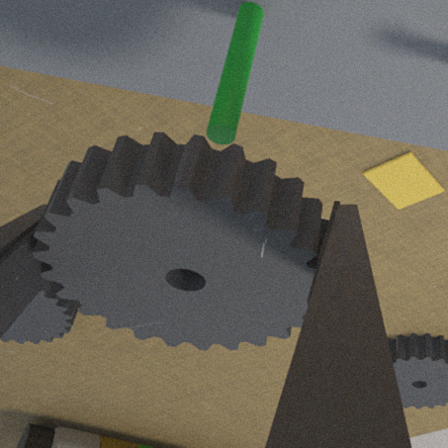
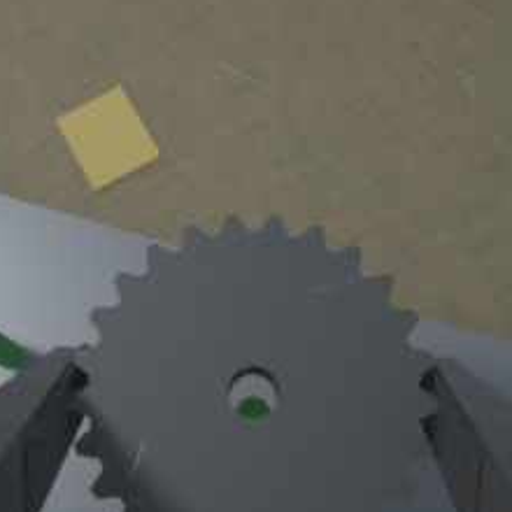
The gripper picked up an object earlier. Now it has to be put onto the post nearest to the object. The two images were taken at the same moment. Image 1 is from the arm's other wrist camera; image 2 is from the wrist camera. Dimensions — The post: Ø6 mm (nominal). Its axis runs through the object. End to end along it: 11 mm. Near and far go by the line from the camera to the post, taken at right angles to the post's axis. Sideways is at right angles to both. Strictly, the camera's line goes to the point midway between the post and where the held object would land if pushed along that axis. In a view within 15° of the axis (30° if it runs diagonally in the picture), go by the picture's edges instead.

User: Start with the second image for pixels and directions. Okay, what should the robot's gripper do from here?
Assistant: It's lined up and straight, so guide it straight on.
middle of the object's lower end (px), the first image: (198, 229)
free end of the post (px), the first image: (220, 134)
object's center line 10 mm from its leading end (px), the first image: (187, 274)
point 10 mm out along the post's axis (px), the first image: (211, 170)
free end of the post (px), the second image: (253, 414)
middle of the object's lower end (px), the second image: (252, 399)
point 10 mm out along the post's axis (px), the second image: (253, 409)
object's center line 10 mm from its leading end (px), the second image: (253, 392)
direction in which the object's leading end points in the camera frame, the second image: [0.01, 0.29, 0.96]
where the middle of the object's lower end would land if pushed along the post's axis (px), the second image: (252, 412)
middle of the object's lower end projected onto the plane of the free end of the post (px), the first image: (222, 136)
